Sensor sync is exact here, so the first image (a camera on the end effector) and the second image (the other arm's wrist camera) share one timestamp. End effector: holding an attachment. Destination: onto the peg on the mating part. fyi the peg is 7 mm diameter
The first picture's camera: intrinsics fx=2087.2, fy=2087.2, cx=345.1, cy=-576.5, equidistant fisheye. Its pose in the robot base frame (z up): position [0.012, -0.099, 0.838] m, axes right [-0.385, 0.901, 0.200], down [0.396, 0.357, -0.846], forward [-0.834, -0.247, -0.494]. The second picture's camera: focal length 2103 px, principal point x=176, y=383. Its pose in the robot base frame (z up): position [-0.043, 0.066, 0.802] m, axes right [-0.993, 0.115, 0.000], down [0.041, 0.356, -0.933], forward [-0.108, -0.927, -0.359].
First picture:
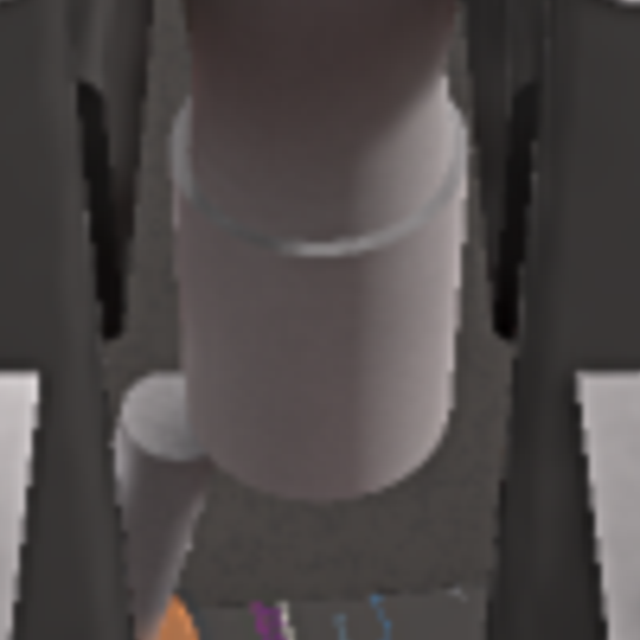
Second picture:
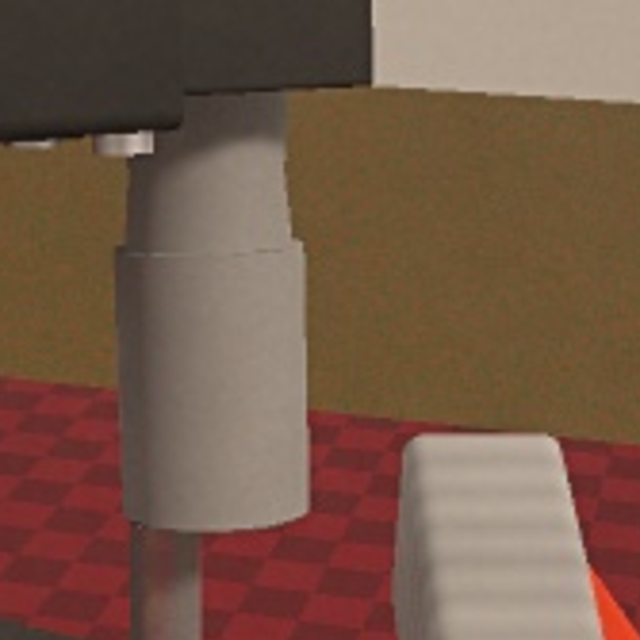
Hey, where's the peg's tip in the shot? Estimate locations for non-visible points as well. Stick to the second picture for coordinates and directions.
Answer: x=164, y=514
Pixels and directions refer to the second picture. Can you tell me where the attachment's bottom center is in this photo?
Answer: x=216, y=511
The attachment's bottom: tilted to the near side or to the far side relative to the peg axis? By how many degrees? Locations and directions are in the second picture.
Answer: Near side, 11.5°
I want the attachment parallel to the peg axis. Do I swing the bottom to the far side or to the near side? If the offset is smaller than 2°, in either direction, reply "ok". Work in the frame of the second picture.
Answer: Far side
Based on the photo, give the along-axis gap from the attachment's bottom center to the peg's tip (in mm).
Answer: 4 mm
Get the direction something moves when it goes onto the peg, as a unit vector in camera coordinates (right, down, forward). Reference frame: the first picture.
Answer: [-0.20, 0.85, 0.49]
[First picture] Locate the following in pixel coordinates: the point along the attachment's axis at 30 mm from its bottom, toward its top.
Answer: x=319, y=79
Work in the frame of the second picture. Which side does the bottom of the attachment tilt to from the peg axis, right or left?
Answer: Right
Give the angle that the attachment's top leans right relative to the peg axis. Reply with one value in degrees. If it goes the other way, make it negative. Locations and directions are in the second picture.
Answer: -1.9
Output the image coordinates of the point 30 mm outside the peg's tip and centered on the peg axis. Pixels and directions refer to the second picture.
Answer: x=164, y=214
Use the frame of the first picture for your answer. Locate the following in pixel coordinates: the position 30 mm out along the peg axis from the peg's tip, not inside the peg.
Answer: x=250, y=139
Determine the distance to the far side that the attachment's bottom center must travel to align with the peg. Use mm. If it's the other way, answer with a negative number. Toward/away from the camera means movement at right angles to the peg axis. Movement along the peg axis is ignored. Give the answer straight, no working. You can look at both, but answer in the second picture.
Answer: 8
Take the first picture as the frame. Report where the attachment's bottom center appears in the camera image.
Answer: x=318, y=398
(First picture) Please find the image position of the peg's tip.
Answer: x=174, y=416
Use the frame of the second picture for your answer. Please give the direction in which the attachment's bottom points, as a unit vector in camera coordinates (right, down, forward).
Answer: [0.03, 0.99, 0.17]
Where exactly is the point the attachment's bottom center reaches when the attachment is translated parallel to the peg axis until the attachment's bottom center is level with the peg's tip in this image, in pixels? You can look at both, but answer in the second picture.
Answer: x=215, y=548
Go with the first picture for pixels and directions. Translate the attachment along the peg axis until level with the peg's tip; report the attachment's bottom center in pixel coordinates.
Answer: x=307, y=427
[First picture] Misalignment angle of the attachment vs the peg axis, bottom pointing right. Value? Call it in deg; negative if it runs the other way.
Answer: 11.5
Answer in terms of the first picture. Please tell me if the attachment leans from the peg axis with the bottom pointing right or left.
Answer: Right
